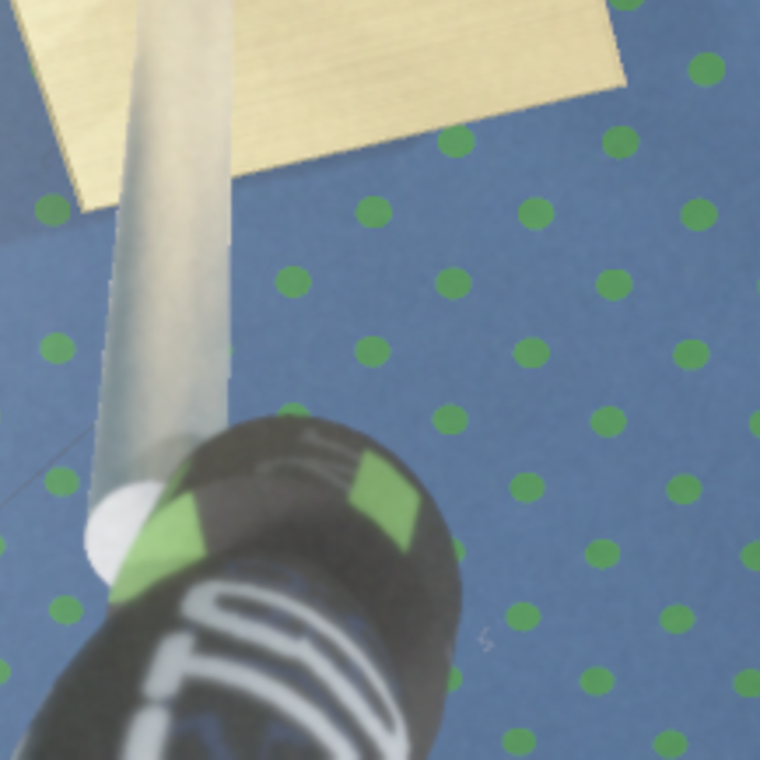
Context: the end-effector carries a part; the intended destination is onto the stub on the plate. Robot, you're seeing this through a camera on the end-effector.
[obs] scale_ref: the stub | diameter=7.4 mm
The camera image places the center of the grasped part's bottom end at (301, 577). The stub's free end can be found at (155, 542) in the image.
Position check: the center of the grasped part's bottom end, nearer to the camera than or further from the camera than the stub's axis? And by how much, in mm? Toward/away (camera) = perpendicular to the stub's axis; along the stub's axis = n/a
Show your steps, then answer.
Leading end at (301, 577), stub at (155, 542)
Gap along the axis ≈ 3.0 mm
Pushed straight on, it lands at (299, 534)
Its miss has a component of 12.1 px nearer to the camera
Scale that way ≈ 16.15 px/mm
Offset = 12.1 / 16.15 = 0.7 mm
Final answer: 0.7 mm nearer
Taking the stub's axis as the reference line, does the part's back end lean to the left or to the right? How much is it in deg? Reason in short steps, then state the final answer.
Leading end at (301, 577)
10 mm back along its center line: (268, 666)
If it were straight, that would be at (306, 738)
The difference has a component of 38.5 px to the left
At about 21.71 px/mm, that's 38.5 / 21.71 = 1.8 mm
Its back end leans asin(1.8 / 10) = 10° that way, so its leading end points to the right
Final answer: 10° left
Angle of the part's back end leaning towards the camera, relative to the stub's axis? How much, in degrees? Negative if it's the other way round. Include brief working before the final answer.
Leading end at (301, 577)
10 mm back along its center line: (268, 666)
If it were straight, that would be at (306, 738)
The difference has a component of 57.9 px nearer to the camera
At about 17.81 px/mm, that's 57.9 / 17.81 = 3.3 mm
Its back end leans asin(3.3 / 10) = 19° that way, so its leading end points further from the camera
Final answer: +19
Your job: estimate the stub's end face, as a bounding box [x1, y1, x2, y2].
[86, 482, 225, 600]
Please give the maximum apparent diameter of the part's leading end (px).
341
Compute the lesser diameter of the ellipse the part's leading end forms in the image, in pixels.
306
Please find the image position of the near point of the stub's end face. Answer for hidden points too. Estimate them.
(156, 482)
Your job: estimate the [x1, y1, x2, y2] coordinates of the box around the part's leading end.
[146, 412, 461, 745]
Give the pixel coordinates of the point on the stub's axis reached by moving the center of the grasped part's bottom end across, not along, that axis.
(153, 585)
